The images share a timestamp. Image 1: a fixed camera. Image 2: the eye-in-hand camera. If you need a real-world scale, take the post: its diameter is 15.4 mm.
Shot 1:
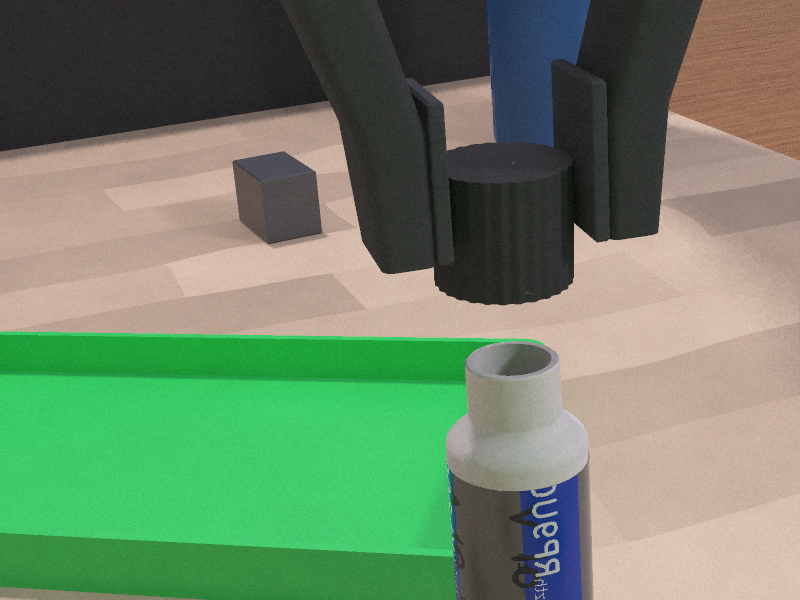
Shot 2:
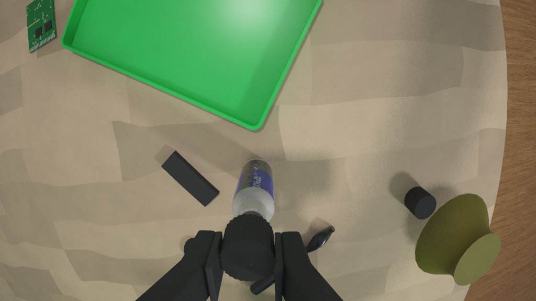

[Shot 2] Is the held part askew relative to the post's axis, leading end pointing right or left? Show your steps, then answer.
Leading end at (249, 234)
10 mm back along its center line: (248, 247)
If it were straight, that would be at (247, 247)
The difference has a component of 0.6 px right
At about 2.39 px/mm, that's 0.6 / 2.39 = 0.3 mm
Its rear end leans asin(0.3 / 10) = 2° that way, so its leading end points left
Final answer: Left
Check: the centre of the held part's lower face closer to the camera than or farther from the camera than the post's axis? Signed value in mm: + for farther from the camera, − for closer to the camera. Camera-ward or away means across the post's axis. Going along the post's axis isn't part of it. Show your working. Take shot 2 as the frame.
Shot 2: leading end at (249, 234), post at (251, 222)
Shot 1: leading end at (503, 278), post at (512, 359)
Let g be the gap along the axis, d the offset away from shot 2's camera, and s the offset to the right in shot 2
s ≈ -0.5 mm
In shot 2 it looks 5.9 mm out along the axis: 0.51 g + 0.86 d = 5.9
In shot 1 it looks 12.9 mm out along the axis: 0.91 g - 0.4 d + 0.06 s = 12.9
Solving: g = 13.7 mm, d = -1.2 mm
Final answer: -1.2
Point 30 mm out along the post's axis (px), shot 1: (503, 181)
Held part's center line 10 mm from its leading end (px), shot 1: (502, 218)
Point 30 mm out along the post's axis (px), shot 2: (247, 259)
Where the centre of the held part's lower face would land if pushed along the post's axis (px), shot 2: (250, 219)
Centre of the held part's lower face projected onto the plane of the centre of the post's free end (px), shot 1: (507, 356)
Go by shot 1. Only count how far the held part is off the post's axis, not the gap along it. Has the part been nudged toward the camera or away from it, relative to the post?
Away from it
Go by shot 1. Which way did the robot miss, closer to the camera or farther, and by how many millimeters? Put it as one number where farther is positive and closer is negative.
+1.2 mm
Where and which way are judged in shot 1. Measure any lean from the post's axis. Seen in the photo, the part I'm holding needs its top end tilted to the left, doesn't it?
Yes
